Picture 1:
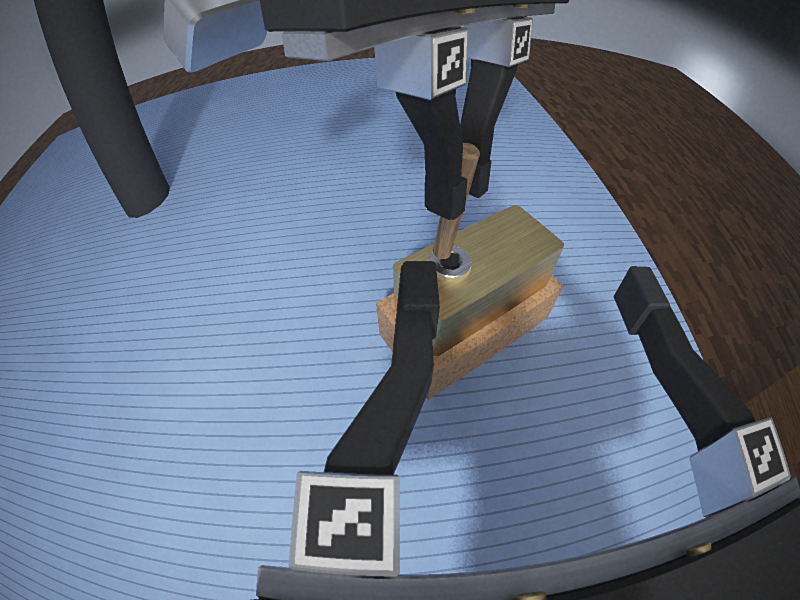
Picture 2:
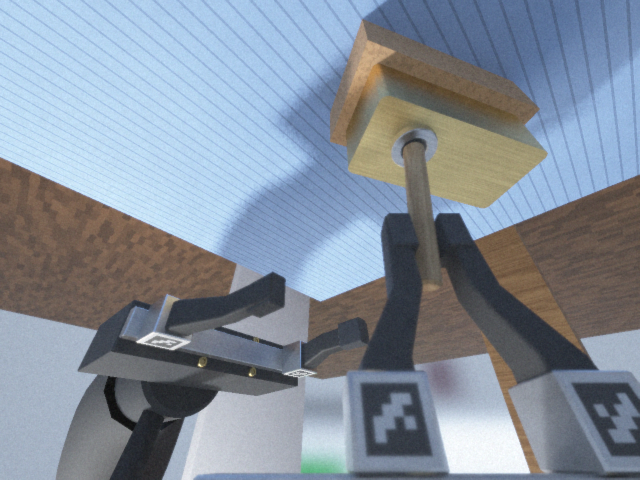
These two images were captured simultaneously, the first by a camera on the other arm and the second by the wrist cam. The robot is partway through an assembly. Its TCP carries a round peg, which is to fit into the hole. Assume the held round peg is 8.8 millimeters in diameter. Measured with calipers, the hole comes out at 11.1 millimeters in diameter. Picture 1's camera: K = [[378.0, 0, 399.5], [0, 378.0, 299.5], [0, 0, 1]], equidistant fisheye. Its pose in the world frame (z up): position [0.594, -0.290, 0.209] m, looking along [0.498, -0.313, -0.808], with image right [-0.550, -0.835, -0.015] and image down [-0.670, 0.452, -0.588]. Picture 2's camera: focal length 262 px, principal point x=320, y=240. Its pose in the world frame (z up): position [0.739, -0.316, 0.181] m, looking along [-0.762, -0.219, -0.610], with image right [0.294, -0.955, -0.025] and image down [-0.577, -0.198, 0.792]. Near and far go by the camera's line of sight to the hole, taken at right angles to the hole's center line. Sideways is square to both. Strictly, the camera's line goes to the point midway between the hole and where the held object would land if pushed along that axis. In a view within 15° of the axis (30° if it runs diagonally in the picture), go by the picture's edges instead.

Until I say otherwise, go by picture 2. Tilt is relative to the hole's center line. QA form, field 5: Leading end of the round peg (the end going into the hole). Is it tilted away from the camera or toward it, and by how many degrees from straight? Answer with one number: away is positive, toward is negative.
-5°
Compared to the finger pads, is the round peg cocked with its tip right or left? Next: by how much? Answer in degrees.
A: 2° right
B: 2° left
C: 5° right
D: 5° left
C
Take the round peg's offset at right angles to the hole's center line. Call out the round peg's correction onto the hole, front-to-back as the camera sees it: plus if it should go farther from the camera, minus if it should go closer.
+5 mm
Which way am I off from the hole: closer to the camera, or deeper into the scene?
Closer to the camera.
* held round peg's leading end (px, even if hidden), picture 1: x=441, y=252
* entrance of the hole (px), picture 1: x=450, y=260
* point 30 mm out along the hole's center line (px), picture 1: x=456, y=213
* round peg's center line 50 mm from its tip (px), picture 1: x=461, y=176
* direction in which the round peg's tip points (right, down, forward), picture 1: [-0.06, 0.46, 0.89]
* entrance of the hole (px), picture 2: x=414, y=150
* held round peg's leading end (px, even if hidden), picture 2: x=413, y=148
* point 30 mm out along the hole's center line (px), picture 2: x=429, y=194
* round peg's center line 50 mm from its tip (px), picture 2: x=424, y=249
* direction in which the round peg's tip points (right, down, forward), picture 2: [0.09, -0.87, 0.48]
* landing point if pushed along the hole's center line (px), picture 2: x=411, y=142
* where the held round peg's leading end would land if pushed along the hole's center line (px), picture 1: x=440, y=259
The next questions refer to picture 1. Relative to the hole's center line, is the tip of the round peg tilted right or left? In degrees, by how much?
left, 5°
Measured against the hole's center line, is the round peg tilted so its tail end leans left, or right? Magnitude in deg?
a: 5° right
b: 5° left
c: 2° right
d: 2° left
a
